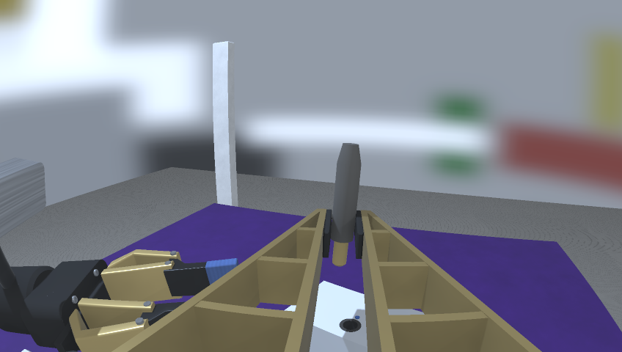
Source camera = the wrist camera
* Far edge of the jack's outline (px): [350, 320]
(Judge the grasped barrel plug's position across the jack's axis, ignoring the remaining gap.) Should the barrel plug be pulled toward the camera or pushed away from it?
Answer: pulled
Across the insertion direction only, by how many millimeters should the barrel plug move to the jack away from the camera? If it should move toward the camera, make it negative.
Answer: -9 mm
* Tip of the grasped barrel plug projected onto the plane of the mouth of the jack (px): [336, 310]
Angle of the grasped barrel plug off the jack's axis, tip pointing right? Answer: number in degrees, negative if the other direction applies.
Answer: -3
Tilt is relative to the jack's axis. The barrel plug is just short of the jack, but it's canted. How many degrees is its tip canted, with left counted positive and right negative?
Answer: +3°
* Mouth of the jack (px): [350, 325]
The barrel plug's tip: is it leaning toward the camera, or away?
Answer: toward
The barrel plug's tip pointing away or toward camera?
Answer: toward
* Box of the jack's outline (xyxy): [342, 320, 357, 329]
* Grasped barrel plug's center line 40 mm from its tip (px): [349, 162]
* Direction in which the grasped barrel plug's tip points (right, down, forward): [-0.07, 0.98, 0.20]
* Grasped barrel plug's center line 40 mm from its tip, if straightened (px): [342, 162]
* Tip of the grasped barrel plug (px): [338, 264]
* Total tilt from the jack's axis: 4°
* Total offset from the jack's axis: 11 mm
